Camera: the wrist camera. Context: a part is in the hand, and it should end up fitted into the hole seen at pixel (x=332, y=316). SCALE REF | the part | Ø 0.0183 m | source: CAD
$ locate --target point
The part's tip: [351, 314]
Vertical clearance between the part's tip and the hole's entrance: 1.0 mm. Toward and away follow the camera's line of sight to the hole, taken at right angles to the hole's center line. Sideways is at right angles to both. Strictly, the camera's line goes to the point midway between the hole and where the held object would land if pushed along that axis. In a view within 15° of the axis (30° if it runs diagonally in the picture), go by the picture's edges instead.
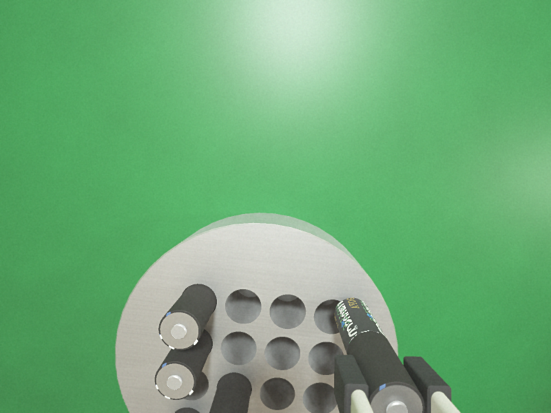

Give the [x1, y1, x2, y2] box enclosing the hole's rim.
[313, 299, 350, 334]
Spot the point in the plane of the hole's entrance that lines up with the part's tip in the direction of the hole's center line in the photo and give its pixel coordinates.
[351, 313]
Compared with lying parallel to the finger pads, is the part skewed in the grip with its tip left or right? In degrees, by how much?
0 degrees
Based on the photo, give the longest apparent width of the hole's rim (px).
36 px
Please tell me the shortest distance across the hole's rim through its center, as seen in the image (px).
34 px
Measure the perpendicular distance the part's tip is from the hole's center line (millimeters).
10 mm
